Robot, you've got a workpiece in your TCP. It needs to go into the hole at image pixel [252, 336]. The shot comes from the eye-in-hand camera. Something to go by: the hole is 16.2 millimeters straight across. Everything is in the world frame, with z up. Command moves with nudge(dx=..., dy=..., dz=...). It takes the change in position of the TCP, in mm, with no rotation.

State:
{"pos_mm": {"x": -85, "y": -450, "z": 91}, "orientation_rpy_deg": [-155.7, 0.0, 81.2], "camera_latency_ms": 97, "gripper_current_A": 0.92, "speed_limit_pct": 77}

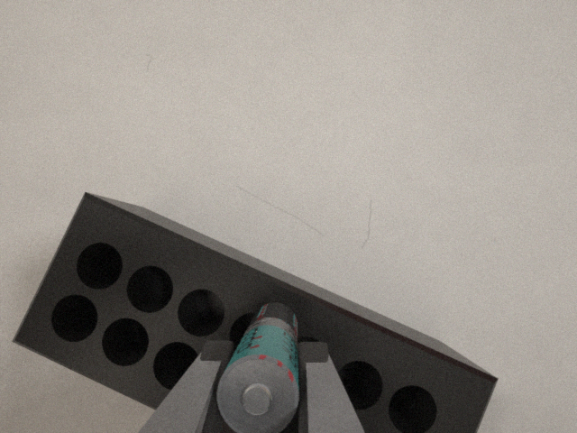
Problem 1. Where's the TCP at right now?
{"x": -85, "y": -450, "z": 91}
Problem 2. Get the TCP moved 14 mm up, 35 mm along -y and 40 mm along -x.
nudge(dx=-40, dy=-35, dz=14)
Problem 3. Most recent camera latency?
97 ms
